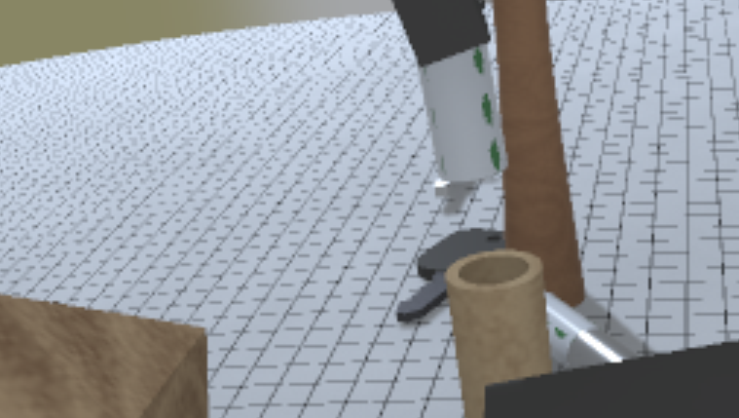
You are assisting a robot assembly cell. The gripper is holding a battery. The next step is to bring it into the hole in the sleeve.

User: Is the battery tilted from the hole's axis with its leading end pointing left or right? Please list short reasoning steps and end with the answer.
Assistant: Leading end at [473, 172]
10 mm back along its center line: [462, 109]
If it were straight, that would be at [466, 109]
The difference has a component of 4.4 px left
At about 6.83 px/mm, that's 4.4 / 6.83 = 0.6 mm
Its tail end leans asin(0.6 / 10) = 3° that way, so its leading end points right
Answer: right
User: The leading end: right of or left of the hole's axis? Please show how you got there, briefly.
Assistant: Leading end at [473, 172], hole at [493, 269]
Gap along the axis ≈ 16.1 mm
Pushed straight in, it lands at [484, 269]
Its miss has a component of 8.9 px left
Scale that way ≈ 6.44 px/mm
Offset = 8.9 / 6.44 = 1.4 mm
Answer: left
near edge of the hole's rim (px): [495, 284]
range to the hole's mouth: 18.8 cm
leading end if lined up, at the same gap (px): [482, 172]
